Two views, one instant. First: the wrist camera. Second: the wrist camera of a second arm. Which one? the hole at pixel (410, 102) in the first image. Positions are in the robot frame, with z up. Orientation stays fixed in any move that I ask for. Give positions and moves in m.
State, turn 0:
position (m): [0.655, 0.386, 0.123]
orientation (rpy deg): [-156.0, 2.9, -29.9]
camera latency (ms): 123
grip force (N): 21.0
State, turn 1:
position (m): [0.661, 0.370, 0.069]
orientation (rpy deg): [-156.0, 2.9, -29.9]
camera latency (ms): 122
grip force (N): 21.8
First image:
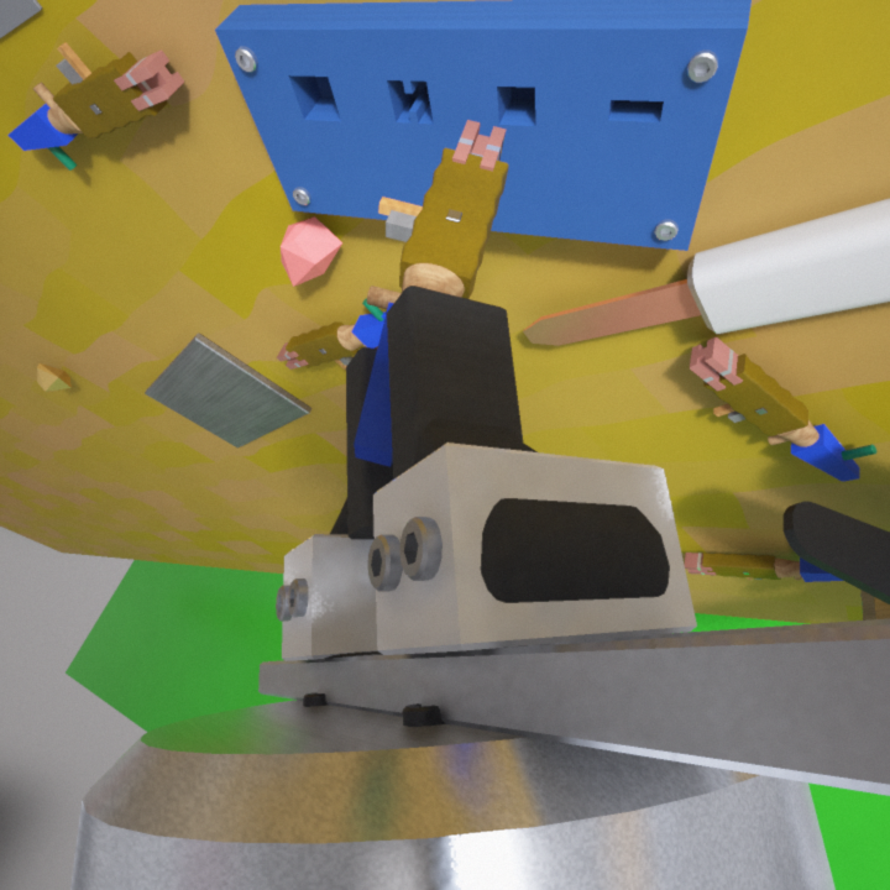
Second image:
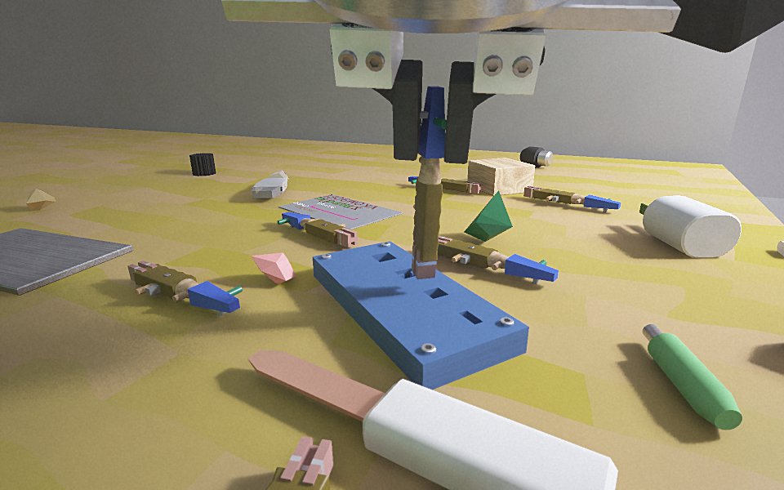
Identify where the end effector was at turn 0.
[0.655, 0.386, 0.123]

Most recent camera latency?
122 ms

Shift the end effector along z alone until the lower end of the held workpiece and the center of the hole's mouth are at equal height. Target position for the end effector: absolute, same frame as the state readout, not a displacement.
[0.661, 0.370, 0.062]

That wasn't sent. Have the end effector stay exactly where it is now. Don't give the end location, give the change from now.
[0.000, 0.000, 0.000]
